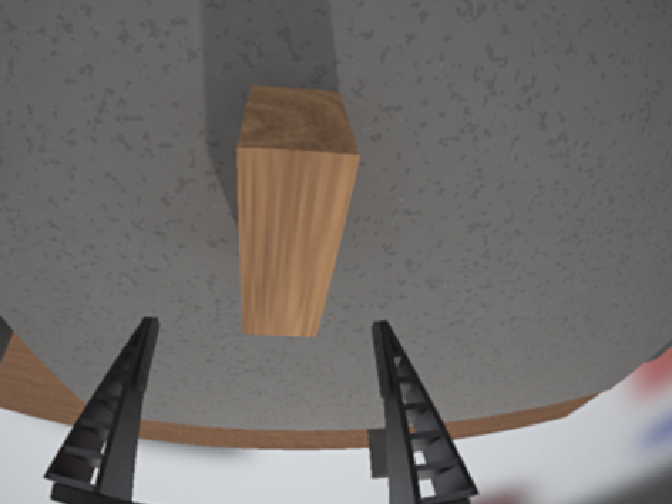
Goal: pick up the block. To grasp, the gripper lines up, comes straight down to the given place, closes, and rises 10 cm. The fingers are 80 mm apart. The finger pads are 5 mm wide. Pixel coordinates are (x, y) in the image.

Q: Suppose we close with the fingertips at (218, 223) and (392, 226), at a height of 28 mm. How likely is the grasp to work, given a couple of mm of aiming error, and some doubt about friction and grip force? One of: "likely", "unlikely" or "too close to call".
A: likely
